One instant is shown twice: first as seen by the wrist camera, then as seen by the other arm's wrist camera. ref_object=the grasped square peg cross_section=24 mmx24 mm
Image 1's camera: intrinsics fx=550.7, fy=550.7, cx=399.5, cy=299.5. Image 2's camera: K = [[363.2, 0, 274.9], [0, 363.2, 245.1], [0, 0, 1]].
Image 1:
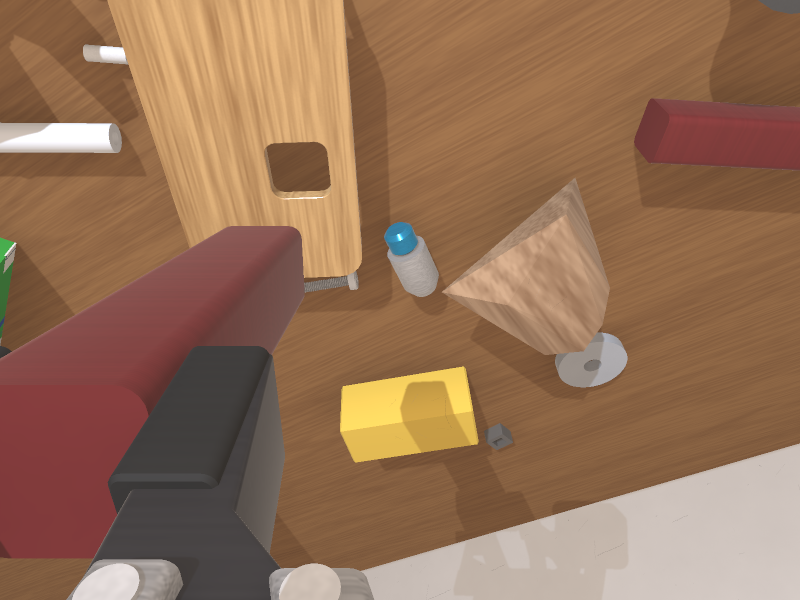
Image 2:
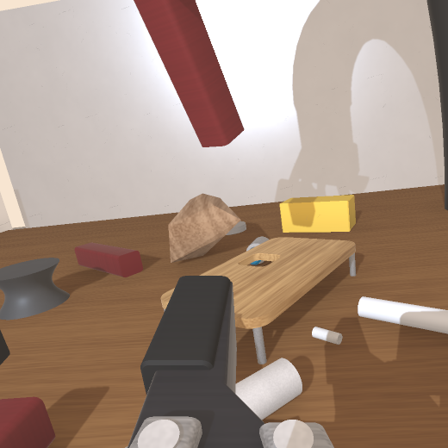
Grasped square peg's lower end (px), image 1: (262, 266)
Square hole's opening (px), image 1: (298, 171)
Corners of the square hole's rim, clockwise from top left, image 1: (262, 144), (326, 142), (332, 196), (273, 199)
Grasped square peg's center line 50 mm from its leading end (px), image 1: (206, 323)
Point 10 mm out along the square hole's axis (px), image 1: (296, 182)
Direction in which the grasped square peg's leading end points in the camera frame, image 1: [0.00, -0.30, 0.95]
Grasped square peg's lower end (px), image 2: (223, 137)
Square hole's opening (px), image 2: (259, 259)
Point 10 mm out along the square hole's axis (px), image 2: (257, 247)
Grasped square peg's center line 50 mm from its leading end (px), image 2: (190, 60)
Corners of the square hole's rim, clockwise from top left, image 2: (235, 263), (255, 253), (283, 255), (263, 267)
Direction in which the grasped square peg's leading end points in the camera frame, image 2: [0.30, 0.74, 0.60]
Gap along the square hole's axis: 94 mm
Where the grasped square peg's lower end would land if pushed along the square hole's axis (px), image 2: (243, 268)
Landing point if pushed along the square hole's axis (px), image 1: (294, 129)

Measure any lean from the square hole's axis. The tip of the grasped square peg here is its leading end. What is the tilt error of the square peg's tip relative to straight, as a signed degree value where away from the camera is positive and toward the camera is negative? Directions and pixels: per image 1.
+23°

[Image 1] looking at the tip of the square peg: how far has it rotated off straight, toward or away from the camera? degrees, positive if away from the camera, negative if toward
+23°

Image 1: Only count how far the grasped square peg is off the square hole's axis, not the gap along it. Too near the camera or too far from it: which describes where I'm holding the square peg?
Too near the camera.

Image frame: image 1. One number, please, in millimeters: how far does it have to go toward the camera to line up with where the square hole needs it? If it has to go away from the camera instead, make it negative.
-19 mm

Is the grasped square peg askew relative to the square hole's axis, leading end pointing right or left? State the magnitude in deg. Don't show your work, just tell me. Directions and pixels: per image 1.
Right, 9°

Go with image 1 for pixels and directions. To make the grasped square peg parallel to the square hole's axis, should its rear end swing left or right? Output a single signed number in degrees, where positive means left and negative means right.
-9

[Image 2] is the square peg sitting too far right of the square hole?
no

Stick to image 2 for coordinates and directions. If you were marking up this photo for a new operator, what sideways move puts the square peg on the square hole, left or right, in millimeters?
Right, 13 mm
